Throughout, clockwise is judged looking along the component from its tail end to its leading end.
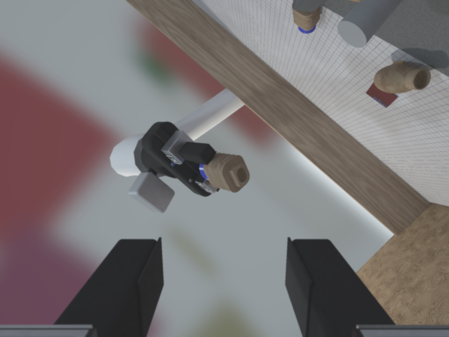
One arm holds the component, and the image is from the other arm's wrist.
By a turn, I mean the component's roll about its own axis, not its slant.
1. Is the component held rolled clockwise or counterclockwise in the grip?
Counterclockwise

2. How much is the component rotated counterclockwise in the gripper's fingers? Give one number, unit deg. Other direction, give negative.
17
